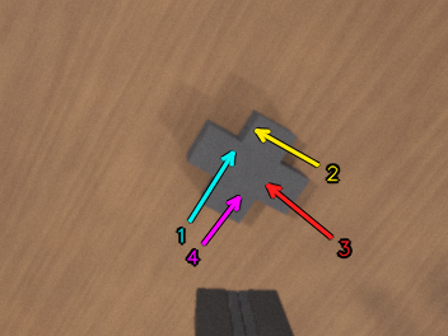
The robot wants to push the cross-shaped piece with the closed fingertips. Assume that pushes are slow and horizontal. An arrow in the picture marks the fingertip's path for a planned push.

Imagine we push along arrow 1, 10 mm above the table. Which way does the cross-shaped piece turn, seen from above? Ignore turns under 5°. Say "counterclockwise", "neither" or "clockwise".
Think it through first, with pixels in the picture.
The push goes from [190, 220] to [232, 153].
In the picture, it goes mostly up.
The center of mass is at [246, 166].
The push's line passes left of the center of mass.
Pushing up, left of the center of mass, turns it clockwise.
Answer: clockwise
